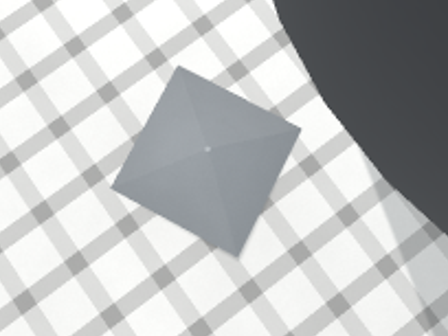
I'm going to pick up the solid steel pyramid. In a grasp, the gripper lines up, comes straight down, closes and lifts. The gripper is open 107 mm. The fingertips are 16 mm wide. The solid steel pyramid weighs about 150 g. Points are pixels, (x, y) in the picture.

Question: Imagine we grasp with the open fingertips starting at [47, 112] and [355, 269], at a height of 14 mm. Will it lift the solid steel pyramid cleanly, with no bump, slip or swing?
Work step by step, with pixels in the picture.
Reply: Way in: clear.
The fingers overlap it by 10 mm from their tips.
They meet a corner or a slope.
That's too steep for friction to hold.
Answer: No.
